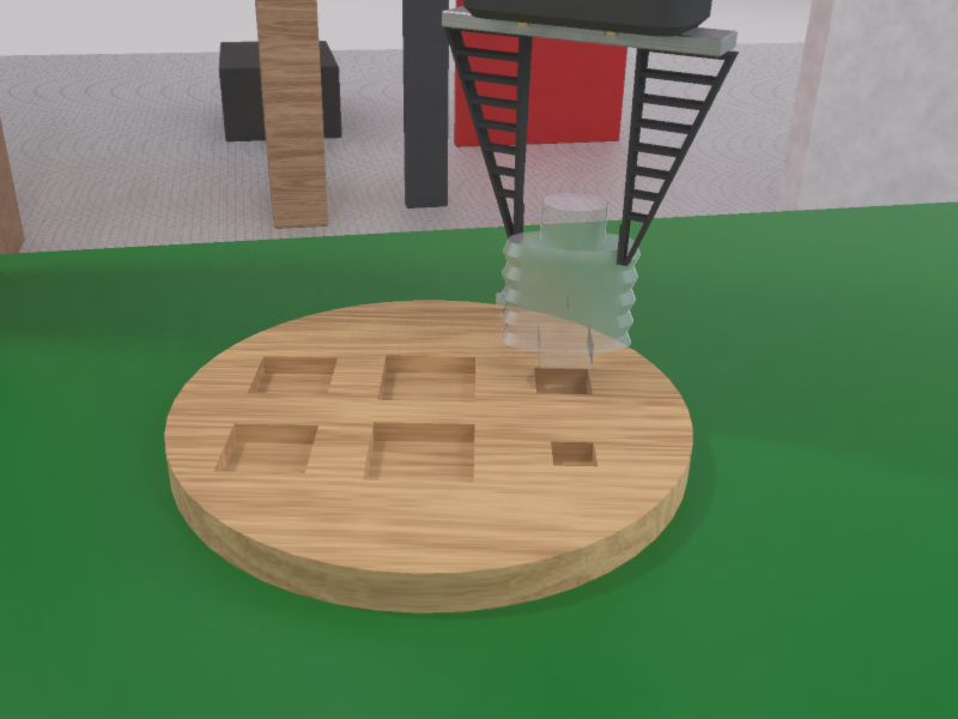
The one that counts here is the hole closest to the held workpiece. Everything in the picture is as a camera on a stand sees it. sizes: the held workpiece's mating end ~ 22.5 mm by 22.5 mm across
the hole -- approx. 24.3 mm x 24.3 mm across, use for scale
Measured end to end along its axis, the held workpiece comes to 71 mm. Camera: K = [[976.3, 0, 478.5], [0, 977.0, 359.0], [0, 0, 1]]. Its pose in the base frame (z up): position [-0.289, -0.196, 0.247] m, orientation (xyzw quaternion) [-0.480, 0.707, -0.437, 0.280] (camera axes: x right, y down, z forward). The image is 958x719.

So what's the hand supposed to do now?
It's lined up and straight, so push it straight in.
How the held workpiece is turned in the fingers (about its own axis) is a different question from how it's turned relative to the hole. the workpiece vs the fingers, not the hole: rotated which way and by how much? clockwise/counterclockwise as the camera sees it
counterclockwise, 27.5°
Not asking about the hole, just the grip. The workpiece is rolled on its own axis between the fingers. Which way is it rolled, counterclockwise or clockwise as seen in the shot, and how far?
Counterclockwise, 27.5°
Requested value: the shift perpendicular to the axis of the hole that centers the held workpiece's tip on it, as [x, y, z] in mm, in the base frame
[-0.1, -0.2, 0.0]
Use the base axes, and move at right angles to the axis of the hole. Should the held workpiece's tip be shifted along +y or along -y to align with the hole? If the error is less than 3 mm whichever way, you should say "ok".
ok
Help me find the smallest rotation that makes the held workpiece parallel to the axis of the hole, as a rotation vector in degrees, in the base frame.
[0, 0, 0]
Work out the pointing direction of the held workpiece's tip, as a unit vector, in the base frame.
[0.00, 0.00, -1.00]
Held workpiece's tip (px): (563, 357)
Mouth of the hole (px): (562, 380)
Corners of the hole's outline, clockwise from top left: (534, 367), (587, 368), (592, 394), (536, 393)
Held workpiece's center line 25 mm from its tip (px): (567, 305)
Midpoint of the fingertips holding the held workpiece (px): (568, 252)
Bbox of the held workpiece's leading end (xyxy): [538, 345, 590, 369]
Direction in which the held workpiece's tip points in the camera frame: [-0.03, 0.89, 0.46]
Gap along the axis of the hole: 11.5 mm
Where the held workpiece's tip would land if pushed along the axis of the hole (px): (562, 380)
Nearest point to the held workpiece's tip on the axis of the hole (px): (564, 357)
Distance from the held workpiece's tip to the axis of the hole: 0.3 mm
